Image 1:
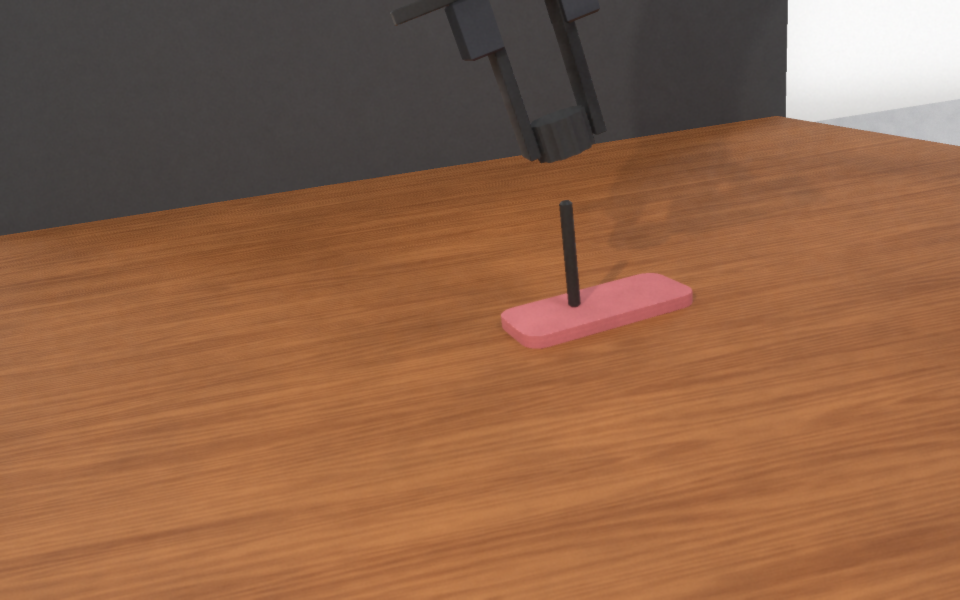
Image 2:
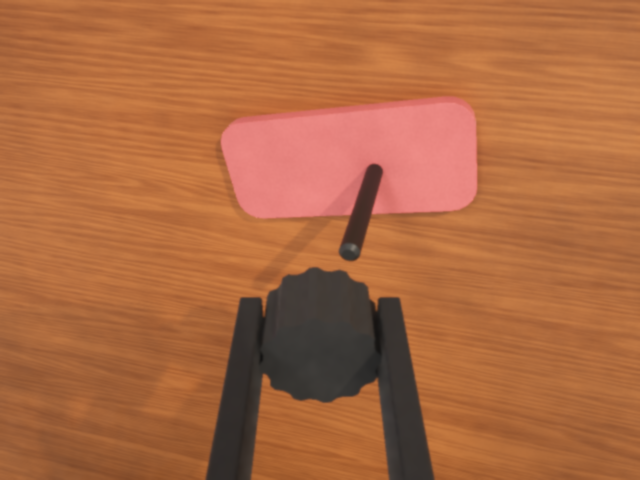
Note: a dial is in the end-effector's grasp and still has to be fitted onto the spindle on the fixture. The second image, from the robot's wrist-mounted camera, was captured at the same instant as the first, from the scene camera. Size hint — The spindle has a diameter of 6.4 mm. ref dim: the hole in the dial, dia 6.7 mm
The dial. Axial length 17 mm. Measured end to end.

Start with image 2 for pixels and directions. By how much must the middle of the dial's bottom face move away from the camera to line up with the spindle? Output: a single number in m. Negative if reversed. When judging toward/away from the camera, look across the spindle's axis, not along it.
-0.0018
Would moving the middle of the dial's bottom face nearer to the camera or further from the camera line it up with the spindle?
Nearer
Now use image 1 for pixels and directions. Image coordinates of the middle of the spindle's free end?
[565, 201]
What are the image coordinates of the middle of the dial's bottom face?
[566, 151]
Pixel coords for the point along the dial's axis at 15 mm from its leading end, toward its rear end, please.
[557, 121]
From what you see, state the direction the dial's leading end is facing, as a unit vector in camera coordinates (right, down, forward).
[0.34, 0.87, 0.36]
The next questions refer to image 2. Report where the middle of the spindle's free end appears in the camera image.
[348, 255]
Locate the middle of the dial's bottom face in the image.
[320, 310]
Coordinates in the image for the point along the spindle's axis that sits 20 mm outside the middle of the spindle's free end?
[334, 300]
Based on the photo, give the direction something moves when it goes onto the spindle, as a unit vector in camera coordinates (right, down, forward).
[0.22, -0.56, 0.80]
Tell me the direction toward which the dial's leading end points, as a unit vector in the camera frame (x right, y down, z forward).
[0.00, -0.58, 0.82]
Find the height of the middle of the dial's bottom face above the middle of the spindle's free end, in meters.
0.0232 m
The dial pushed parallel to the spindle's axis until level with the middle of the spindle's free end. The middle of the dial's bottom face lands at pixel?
[338, 256]
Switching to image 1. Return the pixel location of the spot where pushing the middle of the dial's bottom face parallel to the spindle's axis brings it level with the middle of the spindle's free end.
[570, 199]
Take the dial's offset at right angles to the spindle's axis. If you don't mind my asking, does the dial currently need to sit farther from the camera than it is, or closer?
closer
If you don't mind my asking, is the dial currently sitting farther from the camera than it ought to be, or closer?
farther
